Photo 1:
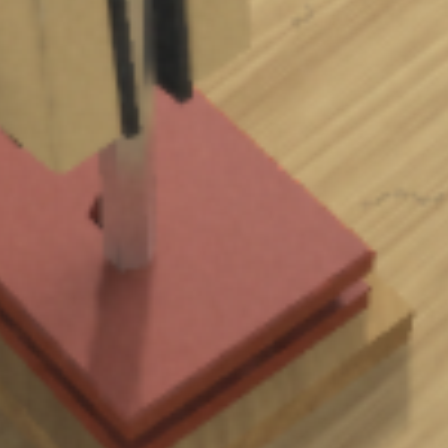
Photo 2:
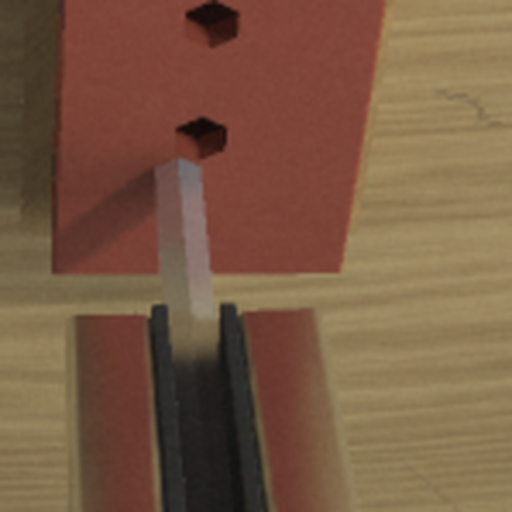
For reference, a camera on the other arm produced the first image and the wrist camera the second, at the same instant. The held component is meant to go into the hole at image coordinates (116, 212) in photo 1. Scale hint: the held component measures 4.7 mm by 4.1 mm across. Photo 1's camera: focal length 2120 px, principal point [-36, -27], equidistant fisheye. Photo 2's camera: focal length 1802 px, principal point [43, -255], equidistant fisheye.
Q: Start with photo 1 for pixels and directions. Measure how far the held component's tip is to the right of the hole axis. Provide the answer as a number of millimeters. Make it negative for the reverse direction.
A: +1.0
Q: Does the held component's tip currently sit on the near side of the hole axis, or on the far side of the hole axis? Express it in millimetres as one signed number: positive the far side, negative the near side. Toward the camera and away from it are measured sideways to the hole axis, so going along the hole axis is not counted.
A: -4.4
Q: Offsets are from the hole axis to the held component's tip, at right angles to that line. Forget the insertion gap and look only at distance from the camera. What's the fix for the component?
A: Move it away from the camera.
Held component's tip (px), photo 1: [129, 251]
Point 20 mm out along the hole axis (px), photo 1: [111, 63]
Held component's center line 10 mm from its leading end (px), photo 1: [127, 181]
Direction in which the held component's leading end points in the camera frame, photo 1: [0.08, 0.69, 0.72]
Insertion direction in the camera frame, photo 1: [0.08, 0.69, 0.72]
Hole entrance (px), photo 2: [200, 139]
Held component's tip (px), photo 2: [176, 174]
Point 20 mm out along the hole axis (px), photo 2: [217, 303]
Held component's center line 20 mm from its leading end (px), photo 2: [190, 339]
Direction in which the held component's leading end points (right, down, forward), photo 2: [0.00, -0.49, 0.87]
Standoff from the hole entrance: 0.2 mm
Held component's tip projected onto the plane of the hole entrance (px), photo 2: [176, 173]
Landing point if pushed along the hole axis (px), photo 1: [129, 252]
